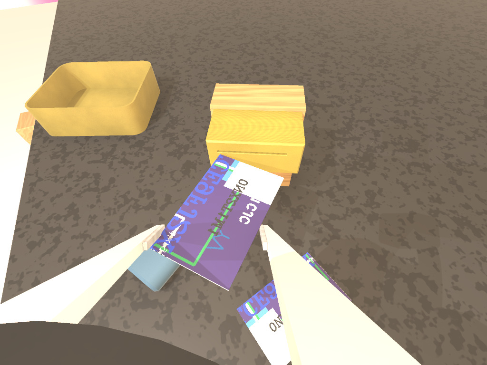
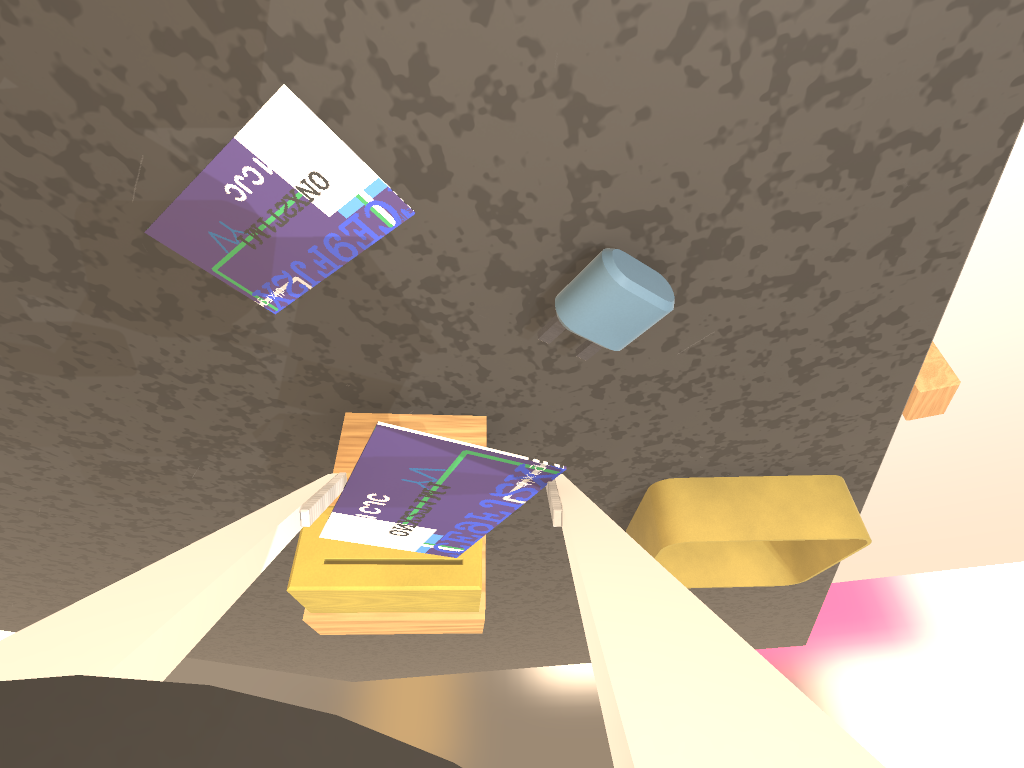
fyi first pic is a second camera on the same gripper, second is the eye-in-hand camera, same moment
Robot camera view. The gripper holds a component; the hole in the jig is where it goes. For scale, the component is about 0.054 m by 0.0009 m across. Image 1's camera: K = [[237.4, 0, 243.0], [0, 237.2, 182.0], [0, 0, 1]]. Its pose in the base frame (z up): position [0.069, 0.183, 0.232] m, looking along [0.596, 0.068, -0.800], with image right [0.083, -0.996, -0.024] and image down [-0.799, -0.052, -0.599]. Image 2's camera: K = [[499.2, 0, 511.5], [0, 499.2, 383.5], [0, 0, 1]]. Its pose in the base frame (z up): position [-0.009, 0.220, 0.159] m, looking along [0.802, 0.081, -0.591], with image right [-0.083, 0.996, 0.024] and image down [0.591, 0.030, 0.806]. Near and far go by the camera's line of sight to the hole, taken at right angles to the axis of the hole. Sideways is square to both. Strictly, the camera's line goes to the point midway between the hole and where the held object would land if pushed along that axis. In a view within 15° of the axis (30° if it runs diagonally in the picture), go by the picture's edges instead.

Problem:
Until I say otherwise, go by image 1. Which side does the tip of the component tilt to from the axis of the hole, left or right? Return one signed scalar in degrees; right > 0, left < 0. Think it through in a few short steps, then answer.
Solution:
Tip at (250, 165)
50 mm back along its center line: (218, 218)
If it were straight, that would be at (245, 224)
The difference has a component of 28.2 px left
At about 1.54 px/mm, that's 28.2 / 1.54 = 18.3 mm
Its tail end leans asin(18.3 / 50) = 21° that way, so its tip points right
=> 21
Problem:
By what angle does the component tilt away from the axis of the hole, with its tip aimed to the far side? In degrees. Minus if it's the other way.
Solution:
-2
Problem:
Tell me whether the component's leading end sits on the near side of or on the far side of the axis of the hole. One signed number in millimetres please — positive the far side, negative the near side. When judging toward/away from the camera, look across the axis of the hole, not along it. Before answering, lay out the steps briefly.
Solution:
Image 1: tip at (250, 165), hole at (251, 153)
Image 2: tip at (391, 547), hole at (394, 561)
Let g be the gap along the axis, d the offset away from image 1's camera, and s the offset to the right in image 1
s ≈ 0.2 mm
In image 1 it looks 9.7 mm out along the axis: 0.72 g + 0.69 d = 9.7
In image 2 it looks 5.3 mm out along the axis: 0.31 g + 0.84 d + 0.45 s = 5.3
Solving: g = 11.6 mm, d = 1.9 mm
=> 1.9
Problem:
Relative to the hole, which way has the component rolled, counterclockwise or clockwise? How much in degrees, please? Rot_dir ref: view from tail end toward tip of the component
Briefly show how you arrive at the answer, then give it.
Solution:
Across its tip, its midline runs from (221, 154) to (282, 177)
Matched to the hole, that would run from (221, 155) to (282, 176)
So it's rolled about 1° clockwise
=> 1 degree clockwise
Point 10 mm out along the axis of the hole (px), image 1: (250, 162)
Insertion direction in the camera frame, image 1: [0.08, -0.80, 0.60]
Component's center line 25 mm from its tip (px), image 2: (410, 525)
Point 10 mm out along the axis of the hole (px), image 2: (391, 553)
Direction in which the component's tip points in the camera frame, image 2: [-0.44, 0.54, 0.71]
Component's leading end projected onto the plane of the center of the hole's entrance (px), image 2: (394, 556)
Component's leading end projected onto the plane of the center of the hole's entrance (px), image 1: (251, 154)
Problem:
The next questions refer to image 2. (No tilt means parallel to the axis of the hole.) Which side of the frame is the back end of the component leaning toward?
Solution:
Right
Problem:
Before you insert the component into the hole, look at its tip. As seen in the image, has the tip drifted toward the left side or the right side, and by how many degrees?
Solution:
The left side, 20 degrees
